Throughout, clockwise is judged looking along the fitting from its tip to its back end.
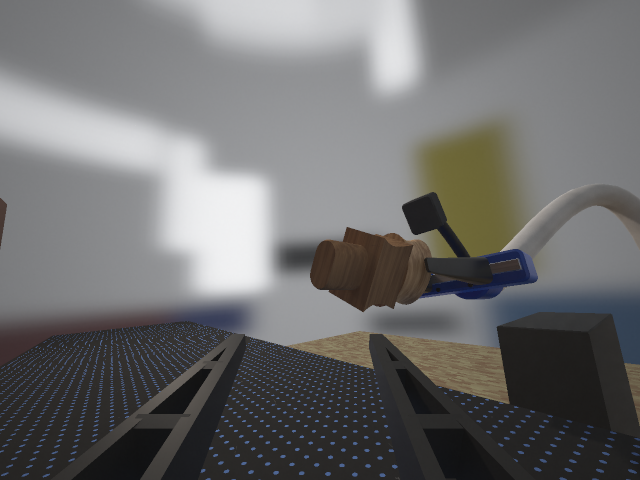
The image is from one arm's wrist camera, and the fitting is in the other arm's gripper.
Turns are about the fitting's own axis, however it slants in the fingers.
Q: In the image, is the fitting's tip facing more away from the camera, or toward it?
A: toward

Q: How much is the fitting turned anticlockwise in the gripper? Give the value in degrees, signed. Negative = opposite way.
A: -31
